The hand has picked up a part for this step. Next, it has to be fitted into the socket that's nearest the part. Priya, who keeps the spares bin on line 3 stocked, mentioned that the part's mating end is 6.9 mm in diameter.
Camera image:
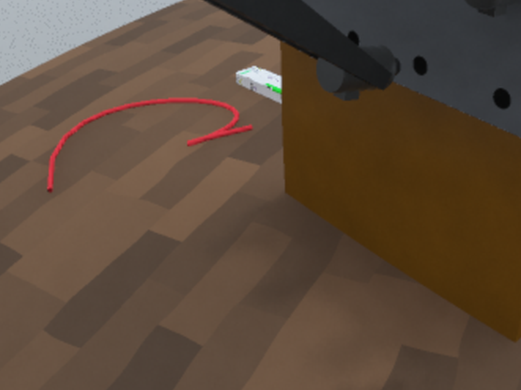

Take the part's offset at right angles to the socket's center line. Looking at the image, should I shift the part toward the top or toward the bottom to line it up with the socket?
Shift it toward the bottom of the image.
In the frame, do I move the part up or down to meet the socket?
down
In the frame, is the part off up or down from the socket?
up
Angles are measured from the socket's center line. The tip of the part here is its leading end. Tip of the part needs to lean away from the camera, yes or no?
No
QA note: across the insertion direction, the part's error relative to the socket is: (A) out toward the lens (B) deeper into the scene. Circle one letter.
A
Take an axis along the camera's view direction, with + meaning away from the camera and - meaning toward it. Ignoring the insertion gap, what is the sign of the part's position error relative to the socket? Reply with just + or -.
-
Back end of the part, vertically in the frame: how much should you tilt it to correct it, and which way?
10°, down
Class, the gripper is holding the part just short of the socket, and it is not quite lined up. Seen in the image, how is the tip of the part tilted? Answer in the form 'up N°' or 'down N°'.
down 10°
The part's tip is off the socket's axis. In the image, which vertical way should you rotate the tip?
Up
